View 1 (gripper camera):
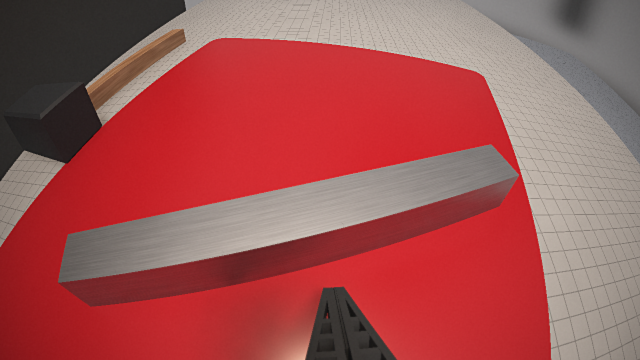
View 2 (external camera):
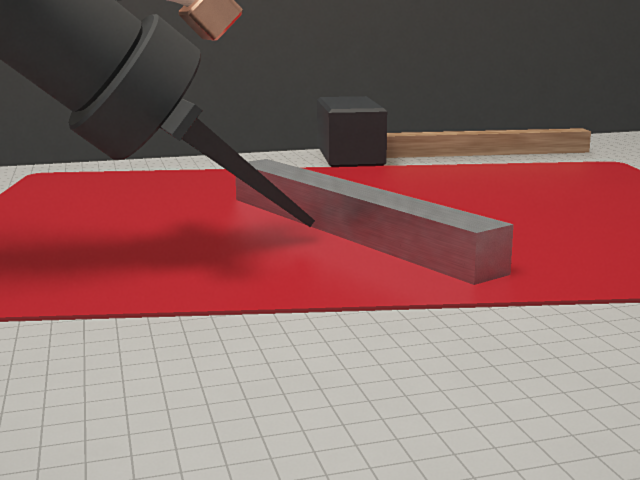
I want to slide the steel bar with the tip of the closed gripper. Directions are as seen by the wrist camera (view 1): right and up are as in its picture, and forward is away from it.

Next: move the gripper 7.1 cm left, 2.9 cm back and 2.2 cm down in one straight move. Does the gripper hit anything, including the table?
No.
